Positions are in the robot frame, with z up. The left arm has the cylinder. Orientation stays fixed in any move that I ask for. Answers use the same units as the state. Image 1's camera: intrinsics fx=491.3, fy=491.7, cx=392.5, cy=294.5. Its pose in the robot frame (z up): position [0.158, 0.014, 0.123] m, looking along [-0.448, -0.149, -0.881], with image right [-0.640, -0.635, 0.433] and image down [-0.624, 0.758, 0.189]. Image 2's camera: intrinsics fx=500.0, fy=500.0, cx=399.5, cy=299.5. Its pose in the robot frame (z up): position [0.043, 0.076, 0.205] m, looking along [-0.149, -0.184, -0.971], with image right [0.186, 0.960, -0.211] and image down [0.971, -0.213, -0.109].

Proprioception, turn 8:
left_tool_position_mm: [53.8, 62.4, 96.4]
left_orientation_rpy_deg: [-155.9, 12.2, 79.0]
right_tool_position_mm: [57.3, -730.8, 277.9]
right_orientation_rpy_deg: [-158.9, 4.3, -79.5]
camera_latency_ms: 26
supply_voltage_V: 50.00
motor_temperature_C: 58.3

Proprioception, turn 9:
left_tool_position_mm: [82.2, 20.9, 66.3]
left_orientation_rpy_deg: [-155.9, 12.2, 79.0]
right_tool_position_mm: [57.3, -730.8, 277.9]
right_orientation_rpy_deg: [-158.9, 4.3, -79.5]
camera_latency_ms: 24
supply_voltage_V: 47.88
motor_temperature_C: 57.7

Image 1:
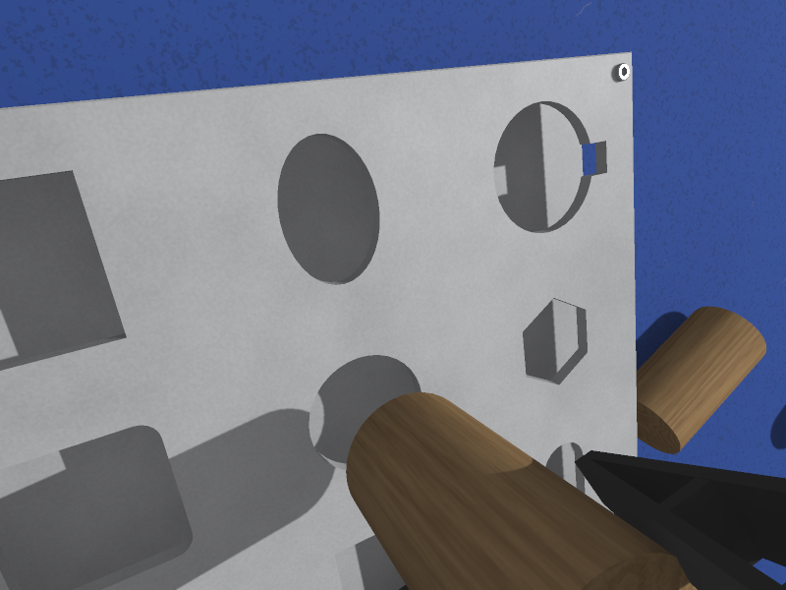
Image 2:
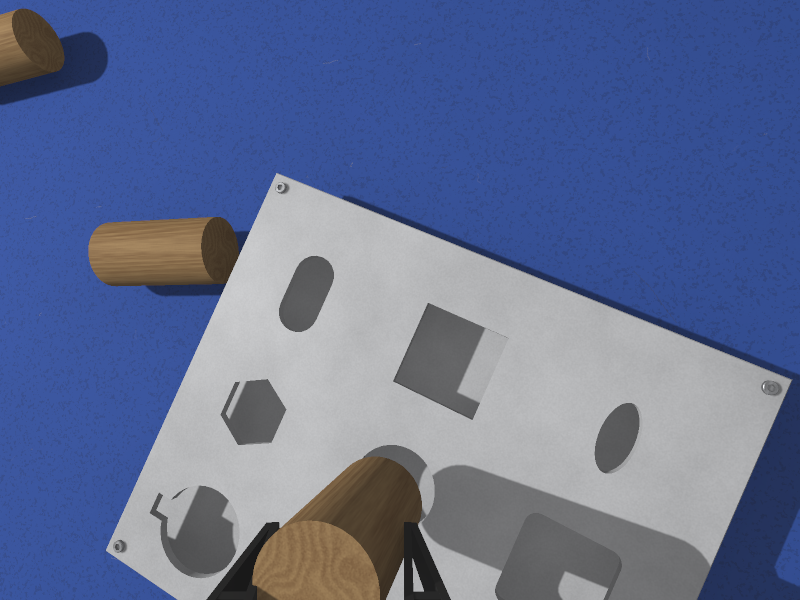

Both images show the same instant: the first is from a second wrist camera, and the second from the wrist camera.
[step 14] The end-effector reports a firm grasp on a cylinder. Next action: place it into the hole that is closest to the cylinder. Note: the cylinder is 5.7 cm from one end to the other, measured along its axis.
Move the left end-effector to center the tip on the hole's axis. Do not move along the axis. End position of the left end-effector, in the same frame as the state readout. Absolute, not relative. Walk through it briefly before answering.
Now at [82.2, 20.9, 66.3]
Move by [1.1, -0.2, 0.0]
x: 82.2 + 1.1 = 83.3
y: 20.9 - 0.2 = 20.7
z: 66.3 + 0.0 = 66.3
=> [83.3, 20.7, 66.3]
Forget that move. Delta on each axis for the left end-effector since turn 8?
[28.4, -41.5, -30.1]
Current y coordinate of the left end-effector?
20.9
